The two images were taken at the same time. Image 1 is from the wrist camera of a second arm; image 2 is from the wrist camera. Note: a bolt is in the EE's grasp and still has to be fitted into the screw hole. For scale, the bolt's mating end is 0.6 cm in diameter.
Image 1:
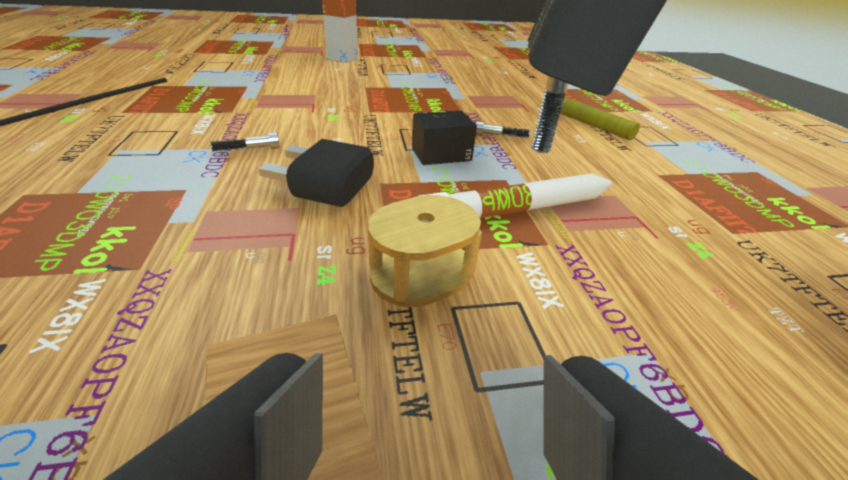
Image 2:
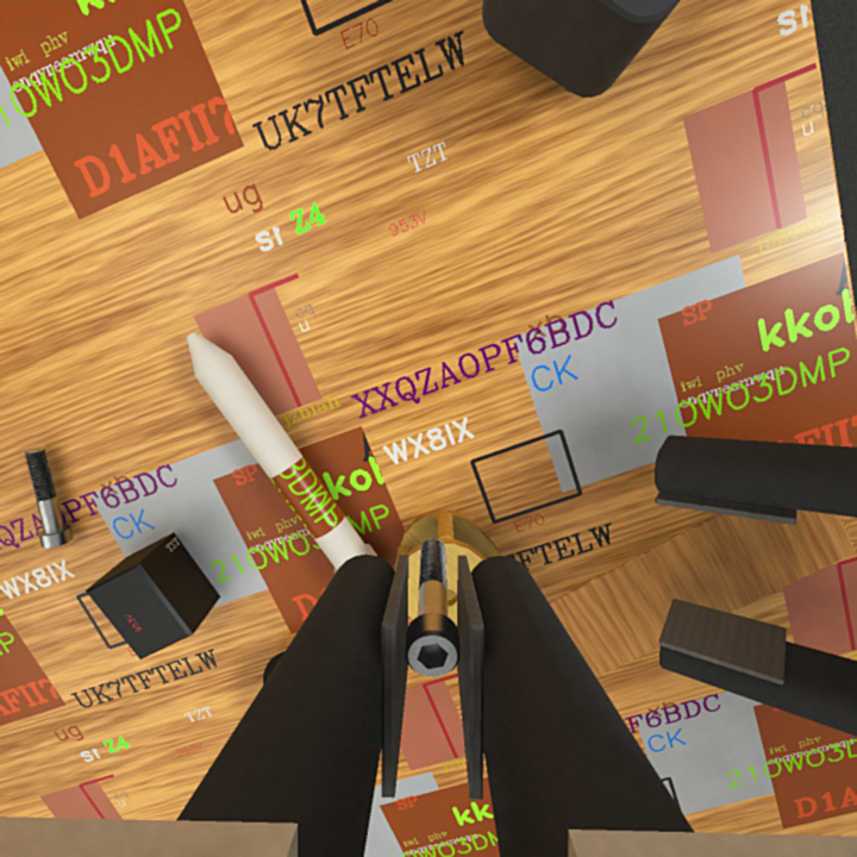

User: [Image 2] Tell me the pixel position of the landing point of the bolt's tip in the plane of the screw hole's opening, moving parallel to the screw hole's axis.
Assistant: (433, 500)
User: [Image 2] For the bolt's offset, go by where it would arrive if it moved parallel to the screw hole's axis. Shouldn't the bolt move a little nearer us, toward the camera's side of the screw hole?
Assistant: No
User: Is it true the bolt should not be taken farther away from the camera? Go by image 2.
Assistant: No
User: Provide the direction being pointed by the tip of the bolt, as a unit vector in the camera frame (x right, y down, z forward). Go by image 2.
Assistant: [0.02, -0.25, 0.97]
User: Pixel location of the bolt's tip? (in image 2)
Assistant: (433, 548)
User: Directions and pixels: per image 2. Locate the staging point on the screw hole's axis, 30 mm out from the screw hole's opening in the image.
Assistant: (451, 670)
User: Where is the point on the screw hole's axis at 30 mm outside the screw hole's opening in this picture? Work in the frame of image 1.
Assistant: (431, 136)
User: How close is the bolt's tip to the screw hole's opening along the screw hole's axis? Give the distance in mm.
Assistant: 28 mm
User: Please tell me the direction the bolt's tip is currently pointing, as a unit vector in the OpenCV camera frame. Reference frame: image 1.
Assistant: [-0.06, 0.79, 0.61]
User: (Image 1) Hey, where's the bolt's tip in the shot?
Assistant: (540, 149)
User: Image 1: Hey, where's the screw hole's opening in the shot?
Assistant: (425, 217)
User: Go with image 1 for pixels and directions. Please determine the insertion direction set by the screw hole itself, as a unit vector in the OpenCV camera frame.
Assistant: [-0.06, 0.79, 0.61]
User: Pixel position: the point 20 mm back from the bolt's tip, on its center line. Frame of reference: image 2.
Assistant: (432, 599)
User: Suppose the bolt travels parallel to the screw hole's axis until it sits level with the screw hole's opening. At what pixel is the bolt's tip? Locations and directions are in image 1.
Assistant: (521, 224)
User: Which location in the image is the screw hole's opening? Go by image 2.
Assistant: (447, 597)
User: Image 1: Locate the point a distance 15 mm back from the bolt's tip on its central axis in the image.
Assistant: (553, 100)
